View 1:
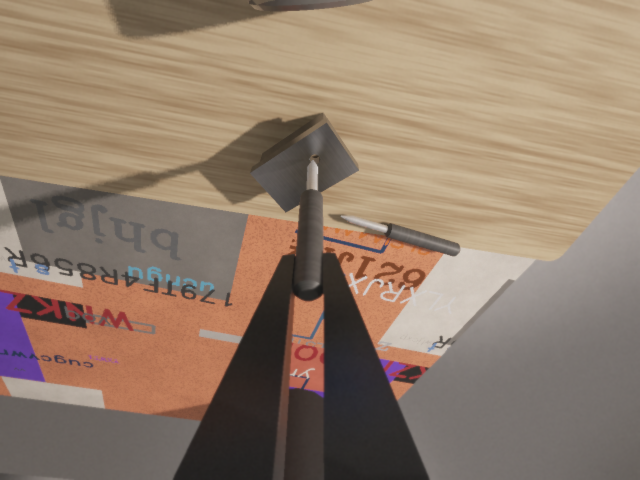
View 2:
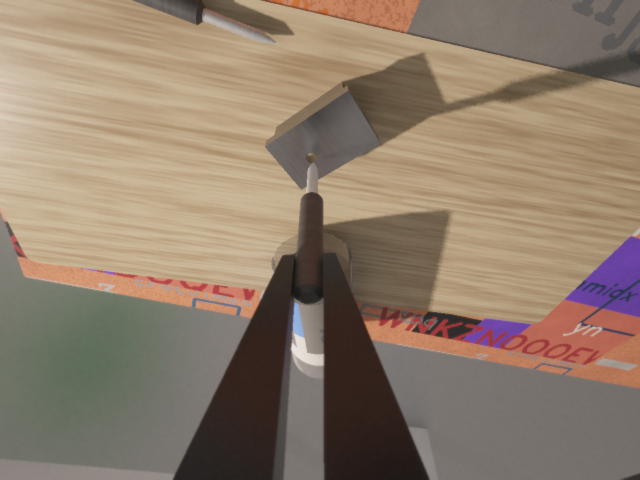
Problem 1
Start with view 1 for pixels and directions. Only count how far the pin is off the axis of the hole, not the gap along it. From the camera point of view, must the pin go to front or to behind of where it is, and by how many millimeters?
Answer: To behind, 1.1 mm

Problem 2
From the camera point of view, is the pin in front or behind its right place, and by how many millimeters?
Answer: In front, 1.1 mm

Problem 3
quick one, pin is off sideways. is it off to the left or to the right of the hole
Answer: to the left
